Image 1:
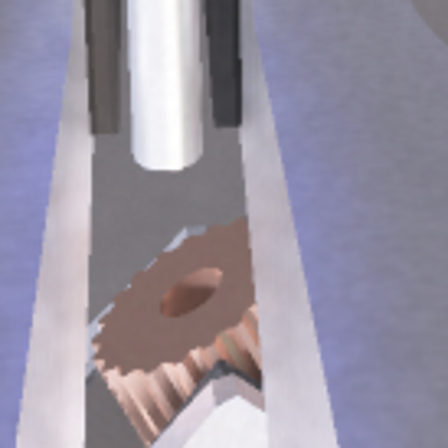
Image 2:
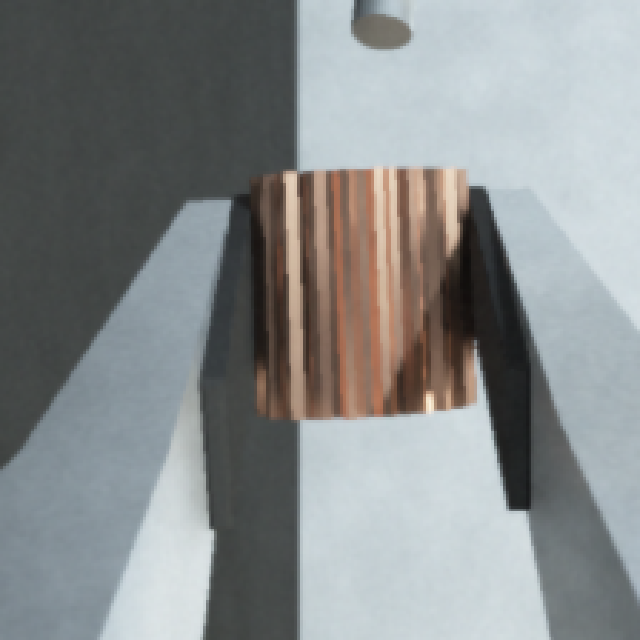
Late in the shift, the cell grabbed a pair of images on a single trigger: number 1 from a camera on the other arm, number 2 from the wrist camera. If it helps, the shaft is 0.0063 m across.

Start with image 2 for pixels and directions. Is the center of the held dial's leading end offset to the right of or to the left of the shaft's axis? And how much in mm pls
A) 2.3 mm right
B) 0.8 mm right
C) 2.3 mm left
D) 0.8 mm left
D
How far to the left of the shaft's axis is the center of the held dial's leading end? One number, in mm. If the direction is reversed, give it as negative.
0.8
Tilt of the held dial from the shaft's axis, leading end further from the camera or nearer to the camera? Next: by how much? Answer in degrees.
Nearer, 26°
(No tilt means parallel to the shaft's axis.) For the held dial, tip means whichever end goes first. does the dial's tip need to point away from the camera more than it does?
yes
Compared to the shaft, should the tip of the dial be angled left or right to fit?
Right.
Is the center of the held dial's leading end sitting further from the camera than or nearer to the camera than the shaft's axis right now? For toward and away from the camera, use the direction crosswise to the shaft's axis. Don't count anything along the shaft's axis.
Further
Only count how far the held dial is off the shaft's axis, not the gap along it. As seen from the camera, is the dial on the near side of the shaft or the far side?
far
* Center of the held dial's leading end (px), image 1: [190, 292]
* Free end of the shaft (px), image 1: [168, 151]
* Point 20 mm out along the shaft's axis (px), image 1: [174, 338]
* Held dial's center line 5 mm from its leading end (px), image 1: [215, 334]
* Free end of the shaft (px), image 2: [381, 32]
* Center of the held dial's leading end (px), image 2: [358, 175]
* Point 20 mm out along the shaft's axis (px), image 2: [364, 205]
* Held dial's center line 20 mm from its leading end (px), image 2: [366, 383]
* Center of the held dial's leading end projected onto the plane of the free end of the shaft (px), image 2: [373, 41]
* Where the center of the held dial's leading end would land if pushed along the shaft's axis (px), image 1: [185, 144]
